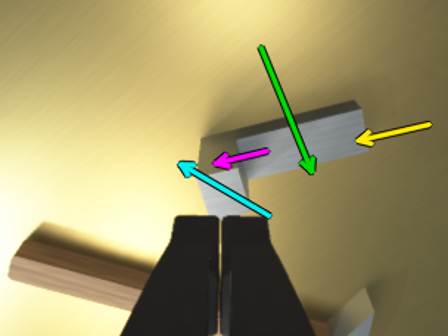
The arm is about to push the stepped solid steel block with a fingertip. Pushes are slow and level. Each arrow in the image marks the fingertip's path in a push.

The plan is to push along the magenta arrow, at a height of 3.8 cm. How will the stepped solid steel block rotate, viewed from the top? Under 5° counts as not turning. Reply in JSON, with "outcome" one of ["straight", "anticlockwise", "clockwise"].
{"outcome": "anticlockwise"}
